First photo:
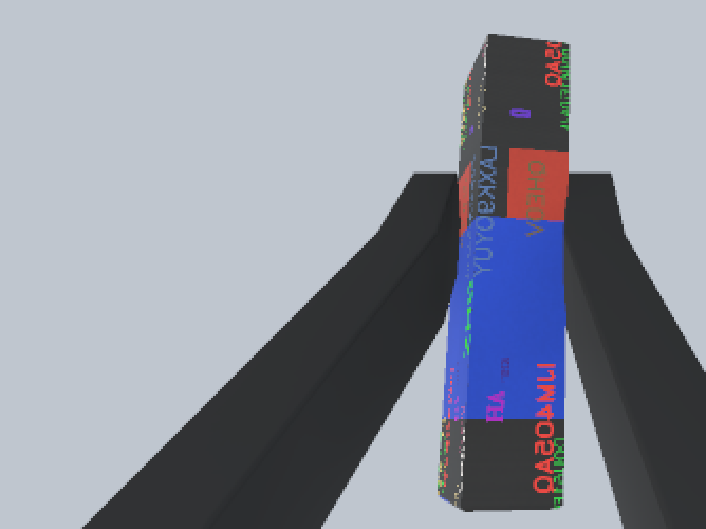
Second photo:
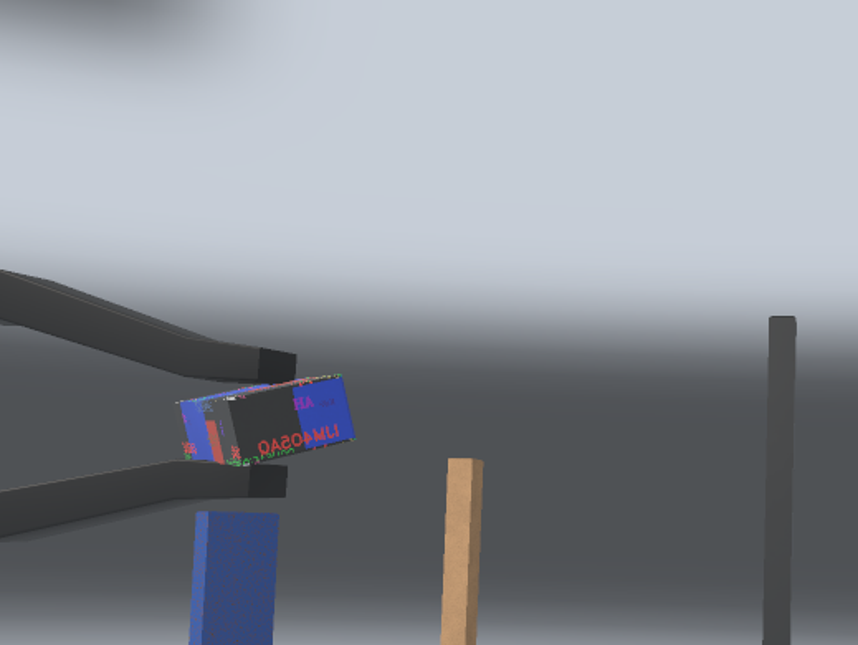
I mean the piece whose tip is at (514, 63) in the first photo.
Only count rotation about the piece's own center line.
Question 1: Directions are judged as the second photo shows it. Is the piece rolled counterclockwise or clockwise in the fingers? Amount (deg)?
counterclockwise, 17.2°
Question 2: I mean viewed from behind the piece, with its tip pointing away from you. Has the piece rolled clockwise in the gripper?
yes
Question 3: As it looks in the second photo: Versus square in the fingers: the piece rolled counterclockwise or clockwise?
counterclockwise
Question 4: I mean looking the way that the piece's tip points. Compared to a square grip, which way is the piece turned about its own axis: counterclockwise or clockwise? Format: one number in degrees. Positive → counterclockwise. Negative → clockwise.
-17.2
